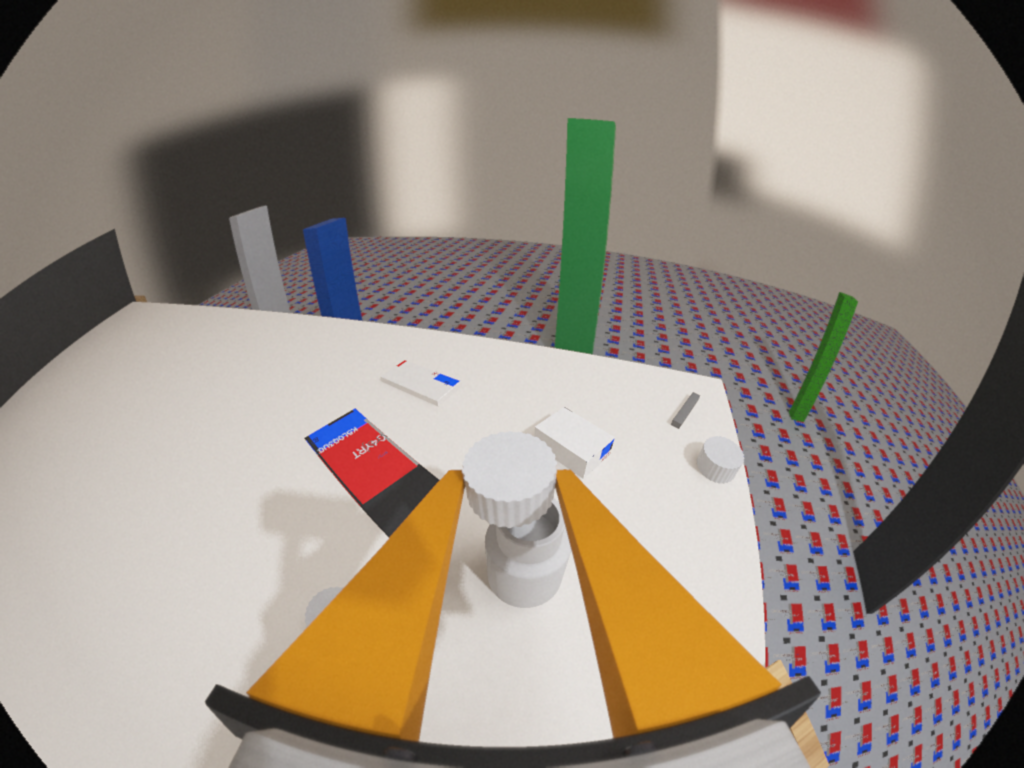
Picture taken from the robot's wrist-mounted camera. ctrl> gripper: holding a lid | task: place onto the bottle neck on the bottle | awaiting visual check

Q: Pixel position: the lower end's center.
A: x=510, y=491
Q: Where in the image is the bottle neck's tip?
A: x=531, y=516
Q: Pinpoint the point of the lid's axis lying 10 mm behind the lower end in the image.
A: x=509, y=476
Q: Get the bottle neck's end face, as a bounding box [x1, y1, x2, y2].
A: [497, 490, 564, 545]
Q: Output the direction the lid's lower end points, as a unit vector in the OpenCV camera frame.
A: [0.04, 0.80, 0.60]
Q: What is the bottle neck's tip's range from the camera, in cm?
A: 17.6 cm
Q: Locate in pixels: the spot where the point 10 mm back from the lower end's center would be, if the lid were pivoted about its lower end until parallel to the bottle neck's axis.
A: x=510, y=476
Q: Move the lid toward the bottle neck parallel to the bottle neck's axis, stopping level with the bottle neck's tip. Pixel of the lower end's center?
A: x=510, y=515
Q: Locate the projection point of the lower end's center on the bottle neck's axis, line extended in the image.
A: x=533, y=492
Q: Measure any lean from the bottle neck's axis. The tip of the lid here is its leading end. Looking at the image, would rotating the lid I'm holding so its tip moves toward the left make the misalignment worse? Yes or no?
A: No
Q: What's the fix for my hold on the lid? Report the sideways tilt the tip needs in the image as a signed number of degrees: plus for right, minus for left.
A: -2°
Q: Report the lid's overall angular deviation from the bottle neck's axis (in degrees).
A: 2
